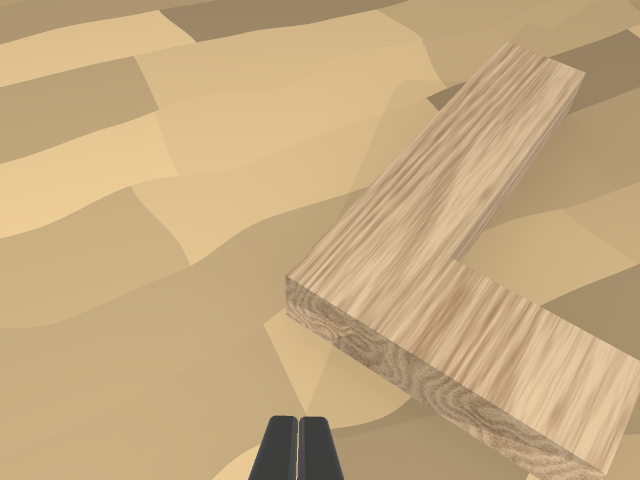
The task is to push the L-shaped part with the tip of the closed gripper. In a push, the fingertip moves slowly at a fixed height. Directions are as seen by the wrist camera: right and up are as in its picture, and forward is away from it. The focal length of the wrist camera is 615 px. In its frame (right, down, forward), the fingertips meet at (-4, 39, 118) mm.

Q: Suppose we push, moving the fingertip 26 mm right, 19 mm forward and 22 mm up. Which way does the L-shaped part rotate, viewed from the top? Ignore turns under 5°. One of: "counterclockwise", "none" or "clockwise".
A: none
